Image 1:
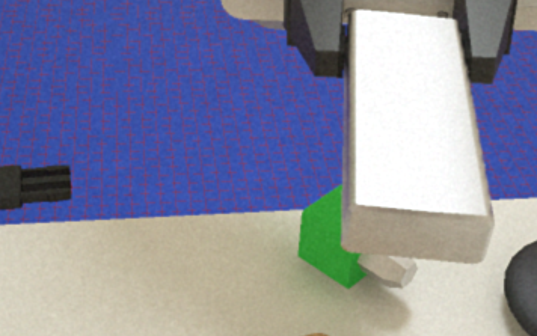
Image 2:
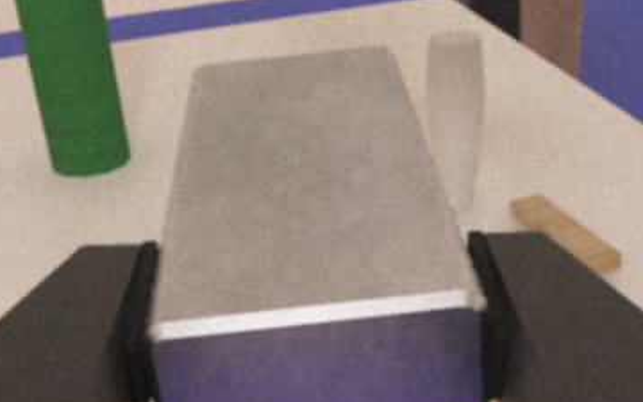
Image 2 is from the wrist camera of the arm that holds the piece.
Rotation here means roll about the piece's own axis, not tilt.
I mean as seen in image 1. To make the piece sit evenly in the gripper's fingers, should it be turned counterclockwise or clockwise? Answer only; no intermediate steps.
counterclockwise
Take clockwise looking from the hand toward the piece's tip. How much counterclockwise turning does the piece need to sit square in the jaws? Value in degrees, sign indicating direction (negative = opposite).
-4
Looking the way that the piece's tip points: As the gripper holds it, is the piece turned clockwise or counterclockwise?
counterclockwise
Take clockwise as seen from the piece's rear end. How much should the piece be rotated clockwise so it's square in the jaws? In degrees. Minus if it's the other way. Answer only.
4
